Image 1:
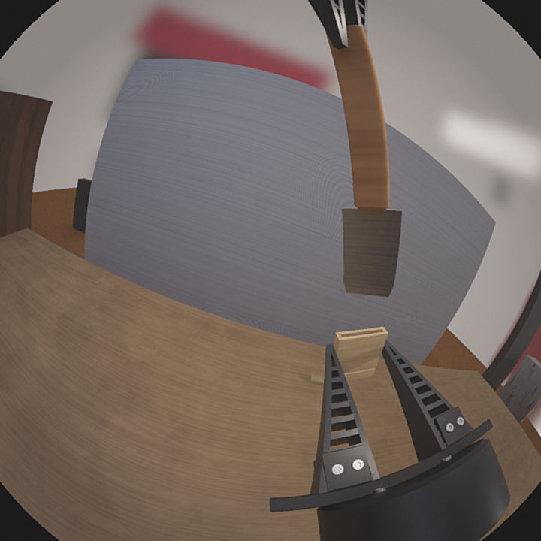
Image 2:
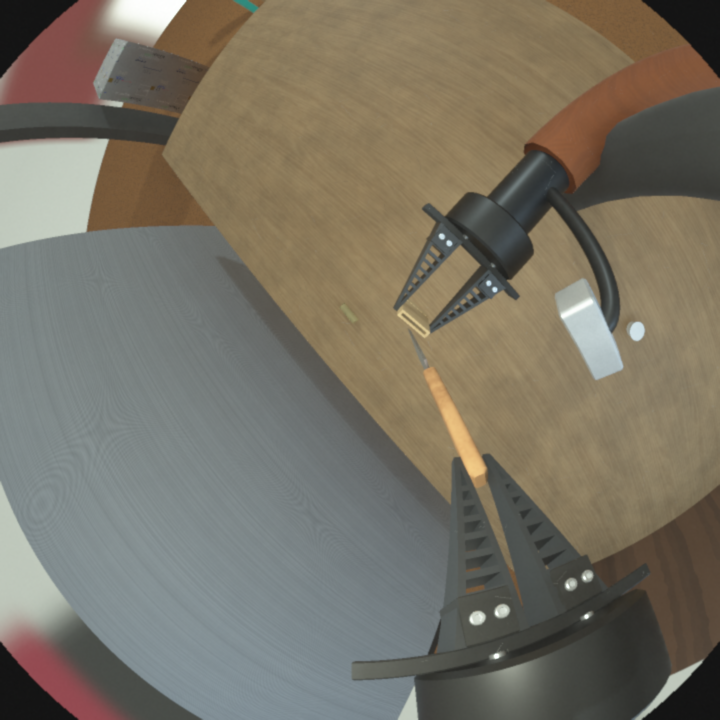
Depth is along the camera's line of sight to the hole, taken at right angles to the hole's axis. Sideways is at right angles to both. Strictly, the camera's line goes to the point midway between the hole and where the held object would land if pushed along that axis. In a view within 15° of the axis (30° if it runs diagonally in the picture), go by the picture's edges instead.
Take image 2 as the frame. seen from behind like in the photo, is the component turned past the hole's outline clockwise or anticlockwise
clockwise
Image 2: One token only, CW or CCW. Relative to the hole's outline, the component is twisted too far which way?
CW
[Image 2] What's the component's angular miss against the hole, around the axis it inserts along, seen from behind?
29 degrees clockwise
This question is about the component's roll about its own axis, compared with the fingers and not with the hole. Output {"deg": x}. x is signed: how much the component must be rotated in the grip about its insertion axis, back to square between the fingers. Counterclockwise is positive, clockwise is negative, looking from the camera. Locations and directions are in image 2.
{"deg": -24}
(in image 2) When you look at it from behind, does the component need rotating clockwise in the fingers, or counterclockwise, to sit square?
clockwise
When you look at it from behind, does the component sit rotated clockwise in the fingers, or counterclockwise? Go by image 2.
counterclockwise
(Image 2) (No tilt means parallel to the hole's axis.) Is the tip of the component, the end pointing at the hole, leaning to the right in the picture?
No
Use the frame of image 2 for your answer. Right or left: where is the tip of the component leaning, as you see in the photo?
left
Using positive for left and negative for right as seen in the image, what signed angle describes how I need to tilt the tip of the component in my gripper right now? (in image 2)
-14°
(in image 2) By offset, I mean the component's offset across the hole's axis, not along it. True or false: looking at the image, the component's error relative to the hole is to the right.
False
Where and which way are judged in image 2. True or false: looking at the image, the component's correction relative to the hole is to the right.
True
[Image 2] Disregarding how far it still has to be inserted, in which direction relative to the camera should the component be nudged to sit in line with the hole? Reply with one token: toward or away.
toward
